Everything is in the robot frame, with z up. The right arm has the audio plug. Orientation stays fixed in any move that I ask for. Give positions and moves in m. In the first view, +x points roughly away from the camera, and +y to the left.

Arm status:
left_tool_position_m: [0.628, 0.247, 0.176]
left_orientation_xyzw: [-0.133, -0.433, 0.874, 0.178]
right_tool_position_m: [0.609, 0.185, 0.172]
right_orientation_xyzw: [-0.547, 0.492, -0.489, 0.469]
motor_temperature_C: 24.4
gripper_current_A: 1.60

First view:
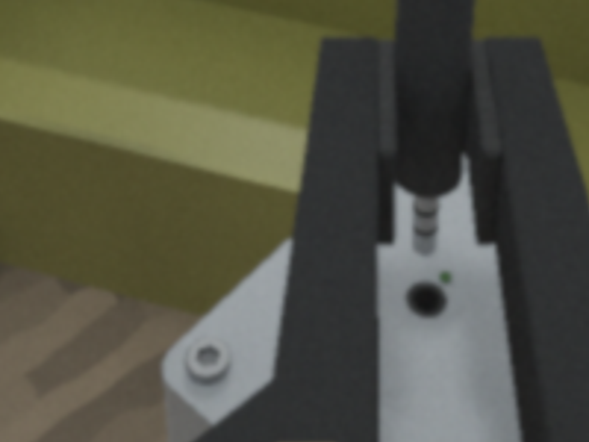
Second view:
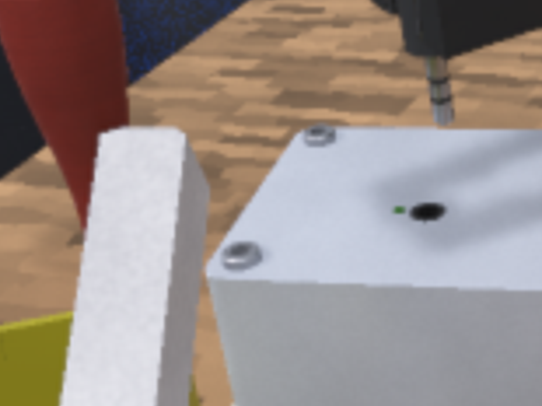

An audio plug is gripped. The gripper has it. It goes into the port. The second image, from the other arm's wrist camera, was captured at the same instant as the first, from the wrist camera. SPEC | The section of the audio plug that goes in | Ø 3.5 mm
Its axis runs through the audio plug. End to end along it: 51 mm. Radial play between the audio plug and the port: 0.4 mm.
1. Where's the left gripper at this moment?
[0.628, 0.247, 0.176]
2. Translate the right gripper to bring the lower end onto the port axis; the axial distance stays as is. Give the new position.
[0.613, 0.183, 0.172]
